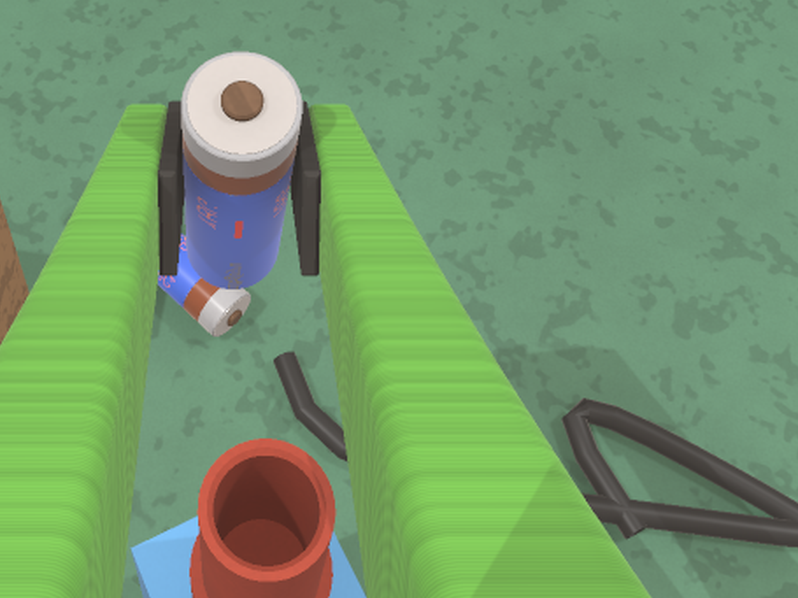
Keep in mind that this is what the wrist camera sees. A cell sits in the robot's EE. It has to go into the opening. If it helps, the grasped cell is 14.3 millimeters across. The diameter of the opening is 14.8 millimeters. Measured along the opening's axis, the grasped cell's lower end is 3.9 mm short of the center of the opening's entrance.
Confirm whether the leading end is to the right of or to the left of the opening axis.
Left

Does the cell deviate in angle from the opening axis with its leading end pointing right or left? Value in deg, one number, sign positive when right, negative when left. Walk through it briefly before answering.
Leading end at [232, 245]
50 mm back along its center line: [242, 103]
If it were straight, that would be at [233, 50]
The difference has a component of 11.0 px right
At about 8.42 px/mm, that's 11.0 / 8.42 = 1.3 mm
Its rear end leans asin(1.3 / 50) = 1° that way, so its leading end points left
So: -1

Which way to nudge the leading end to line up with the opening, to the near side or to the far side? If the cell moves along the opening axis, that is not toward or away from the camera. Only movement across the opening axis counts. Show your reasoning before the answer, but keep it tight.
Leading end at [232, 245], opening at [266, 507]
Gap along the axis ≈ 3.9 mm
Pushed straight in, it lands at [232, 256]
Its miss has a component of 248.2 px to the far side
Scale that way ≈ 6.57 px/mm
Offset = 248.2 / 6.57 = 37.8 mm
So: Near side

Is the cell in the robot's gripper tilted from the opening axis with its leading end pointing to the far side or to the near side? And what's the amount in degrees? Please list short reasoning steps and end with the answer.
If it were straight, the cell would be seen about 27° from end-on
It's seen about 19° from end-on
Its rear end leans 27 - 19 = 8° to the near side, so its leading end points to the far side
So: 8° to the far side

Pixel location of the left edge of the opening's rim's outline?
[213, 505]

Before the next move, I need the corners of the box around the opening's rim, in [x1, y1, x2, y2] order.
[213, 453, 319, 564]

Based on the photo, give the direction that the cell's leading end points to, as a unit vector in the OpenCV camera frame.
[-0.02, 0.48, 0.87]

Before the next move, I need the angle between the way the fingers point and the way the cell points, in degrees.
45

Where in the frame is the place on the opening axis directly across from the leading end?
[267, 499]
